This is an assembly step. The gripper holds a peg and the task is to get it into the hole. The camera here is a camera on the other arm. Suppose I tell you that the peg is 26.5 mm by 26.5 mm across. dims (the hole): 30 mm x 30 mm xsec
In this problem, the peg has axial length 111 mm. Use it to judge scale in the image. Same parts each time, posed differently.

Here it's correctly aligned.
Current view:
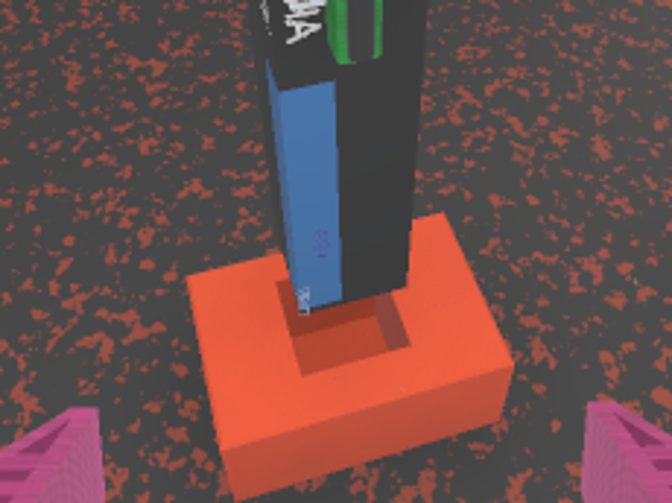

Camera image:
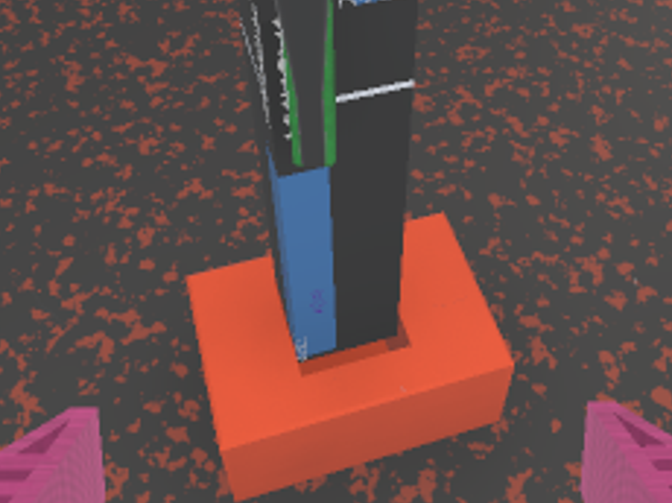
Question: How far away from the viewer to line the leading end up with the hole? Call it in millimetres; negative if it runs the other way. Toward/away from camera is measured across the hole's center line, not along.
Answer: 0.4
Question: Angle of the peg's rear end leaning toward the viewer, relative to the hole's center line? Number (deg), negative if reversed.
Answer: 0
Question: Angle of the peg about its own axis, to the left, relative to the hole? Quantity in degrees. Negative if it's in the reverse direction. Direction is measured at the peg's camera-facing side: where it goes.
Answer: 0
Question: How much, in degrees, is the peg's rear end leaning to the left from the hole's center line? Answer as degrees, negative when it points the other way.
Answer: 0
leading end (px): (334, 306)

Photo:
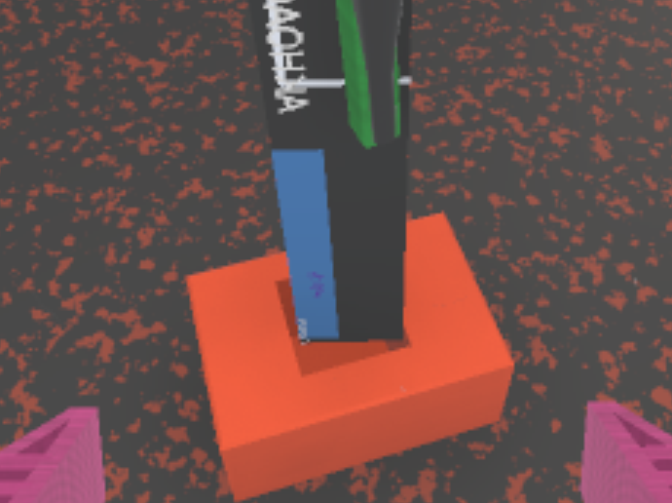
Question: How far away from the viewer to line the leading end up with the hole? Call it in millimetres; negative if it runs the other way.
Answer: -1.0
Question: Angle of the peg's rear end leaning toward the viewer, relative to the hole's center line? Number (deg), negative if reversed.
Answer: -1
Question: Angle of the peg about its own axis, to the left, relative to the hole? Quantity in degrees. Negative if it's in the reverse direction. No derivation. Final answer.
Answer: 16
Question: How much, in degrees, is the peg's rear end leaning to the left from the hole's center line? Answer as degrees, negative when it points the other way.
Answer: 1
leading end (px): (351, 297)

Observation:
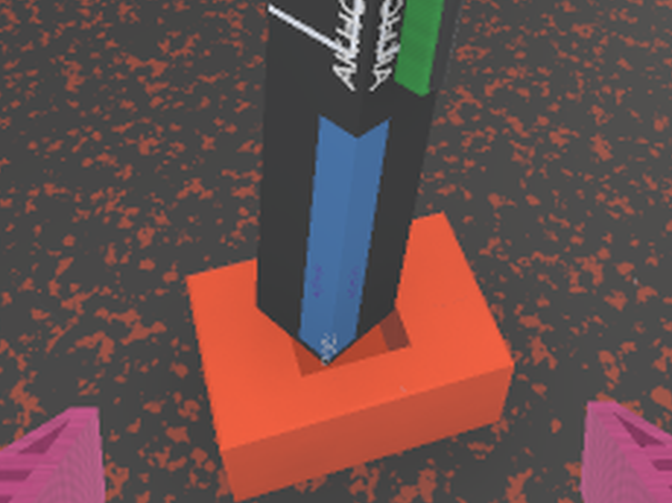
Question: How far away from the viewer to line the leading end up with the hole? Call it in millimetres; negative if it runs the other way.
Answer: 0.2
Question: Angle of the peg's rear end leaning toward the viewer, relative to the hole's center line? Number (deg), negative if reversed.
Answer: -9
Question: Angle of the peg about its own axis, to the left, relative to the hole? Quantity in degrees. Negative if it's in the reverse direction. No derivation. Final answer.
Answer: -31
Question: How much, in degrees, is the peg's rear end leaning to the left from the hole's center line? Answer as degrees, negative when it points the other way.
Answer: -7
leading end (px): (325, 308)

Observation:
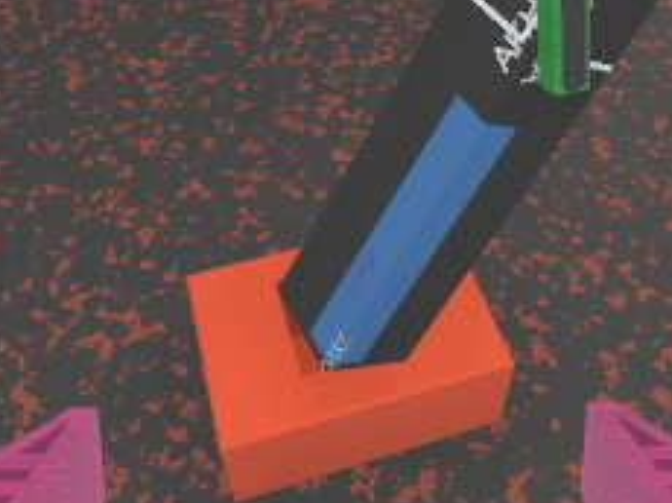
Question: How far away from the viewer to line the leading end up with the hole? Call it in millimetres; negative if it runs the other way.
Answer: 10.2
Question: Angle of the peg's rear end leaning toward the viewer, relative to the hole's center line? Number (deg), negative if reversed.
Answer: -18
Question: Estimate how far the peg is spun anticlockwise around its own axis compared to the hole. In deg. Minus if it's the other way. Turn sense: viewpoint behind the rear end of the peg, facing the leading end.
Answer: 11
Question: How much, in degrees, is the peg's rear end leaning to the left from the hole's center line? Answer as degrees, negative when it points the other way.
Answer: -28
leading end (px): (341, 325)

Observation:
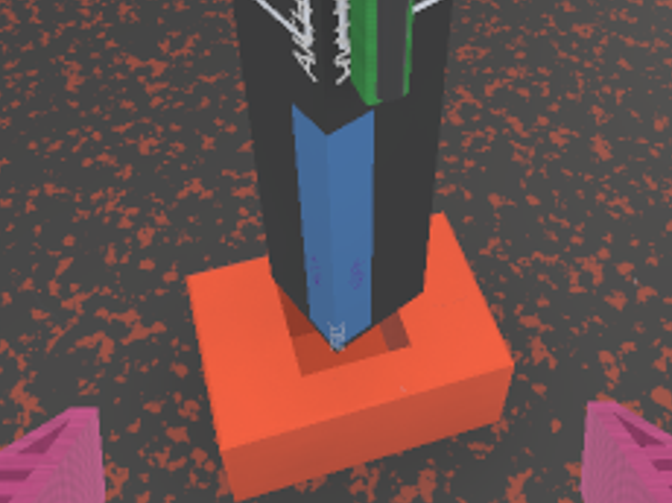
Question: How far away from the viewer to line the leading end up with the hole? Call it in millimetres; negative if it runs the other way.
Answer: 7.4
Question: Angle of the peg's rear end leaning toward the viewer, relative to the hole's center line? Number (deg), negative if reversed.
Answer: 0
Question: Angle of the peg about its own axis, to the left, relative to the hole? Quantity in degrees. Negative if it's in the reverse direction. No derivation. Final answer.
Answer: -21
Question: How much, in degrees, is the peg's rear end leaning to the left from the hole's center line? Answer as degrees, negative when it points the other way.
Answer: 0
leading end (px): (346, 284)

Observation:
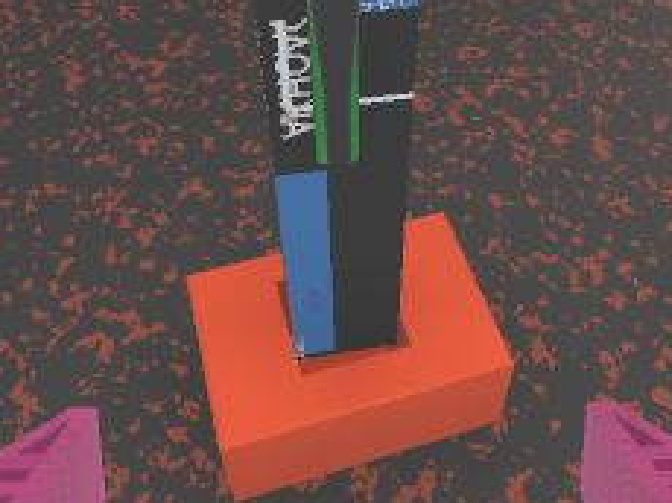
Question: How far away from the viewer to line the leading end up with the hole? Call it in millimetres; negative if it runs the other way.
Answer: 0.4
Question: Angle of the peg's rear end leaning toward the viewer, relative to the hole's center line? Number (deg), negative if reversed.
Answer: 0
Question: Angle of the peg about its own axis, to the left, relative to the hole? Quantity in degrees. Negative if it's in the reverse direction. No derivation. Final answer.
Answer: 7
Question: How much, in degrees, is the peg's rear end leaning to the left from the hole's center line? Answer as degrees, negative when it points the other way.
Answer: 0
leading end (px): (339, 308)

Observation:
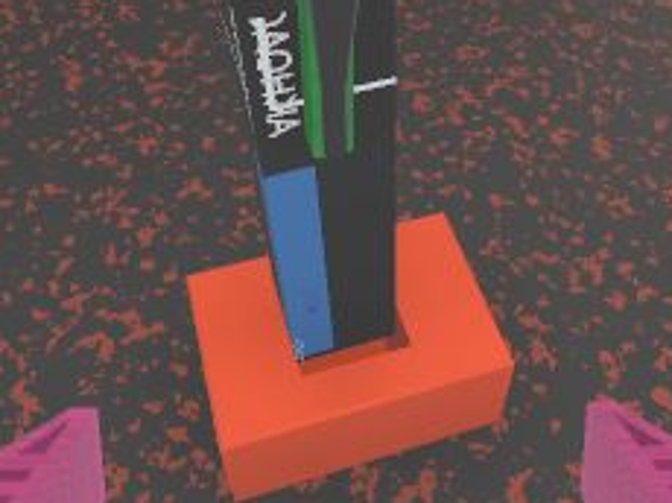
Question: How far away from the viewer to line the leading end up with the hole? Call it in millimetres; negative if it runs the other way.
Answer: 0.6
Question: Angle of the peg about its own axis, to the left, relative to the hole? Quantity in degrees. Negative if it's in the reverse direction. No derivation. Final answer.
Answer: 0
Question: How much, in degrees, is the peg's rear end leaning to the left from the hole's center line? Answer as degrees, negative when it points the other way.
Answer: 2
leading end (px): (332, 306)
